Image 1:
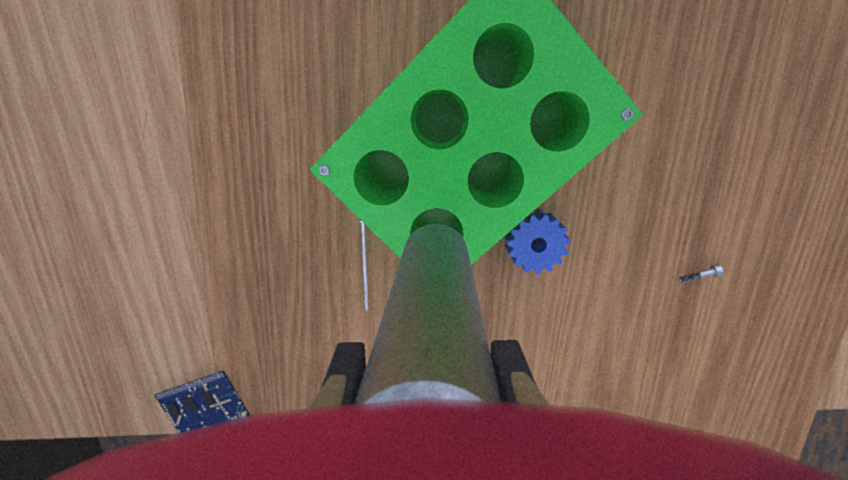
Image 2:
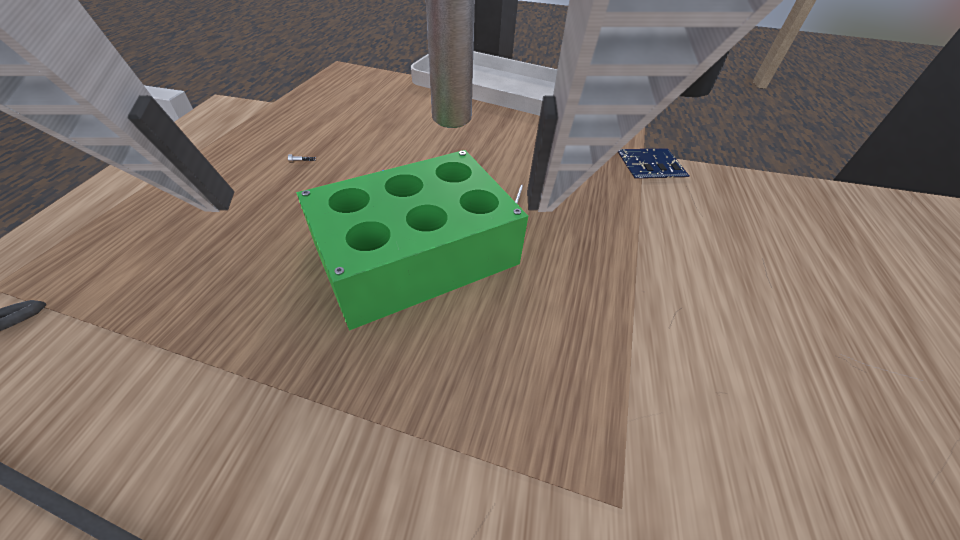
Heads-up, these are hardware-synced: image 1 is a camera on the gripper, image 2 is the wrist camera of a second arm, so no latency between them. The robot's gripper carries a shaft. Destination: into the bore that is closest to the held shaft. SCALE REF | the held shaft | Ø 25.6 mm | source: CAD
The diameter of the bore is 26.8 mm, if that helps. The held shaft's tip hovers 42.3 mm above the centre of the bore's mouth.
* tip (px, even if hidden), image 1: (435, 254)
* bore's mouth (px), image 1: (436, 234)
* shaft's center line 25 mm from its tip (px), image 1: (434, 274)
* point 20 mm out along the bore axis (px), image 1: (436, 246)
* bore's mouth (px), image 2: (453, 171)
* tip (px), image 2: (451, 119)
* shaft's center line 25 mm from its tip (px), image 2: (451, 80)
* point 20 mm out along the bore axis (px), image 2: (453, 147)
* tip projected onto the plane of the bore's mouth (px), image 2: (452, 174)
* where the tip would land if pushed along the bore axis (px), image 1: (436, 226)
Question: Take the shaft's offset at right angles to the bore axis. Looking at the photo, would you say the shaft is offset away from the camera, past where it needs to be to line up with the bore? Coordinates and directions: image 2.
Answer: No
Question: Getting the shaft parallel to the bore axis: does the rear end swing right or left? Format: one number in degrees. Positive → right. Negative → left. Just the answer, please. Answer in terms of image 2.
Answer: 1
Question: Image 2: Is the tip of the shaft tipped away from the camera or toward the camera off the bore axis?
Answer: away
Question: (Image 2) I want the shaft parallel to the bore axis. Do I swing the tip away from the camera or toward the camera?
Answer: toward
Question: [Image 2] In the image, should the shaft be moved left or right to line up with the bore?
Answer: Right
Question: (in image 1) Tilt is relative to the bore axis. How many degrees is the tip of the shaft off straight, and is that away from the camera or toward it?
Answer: 2°, away from the camera
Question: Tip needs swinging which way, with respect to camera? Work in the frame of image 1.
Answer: Toward the camera.
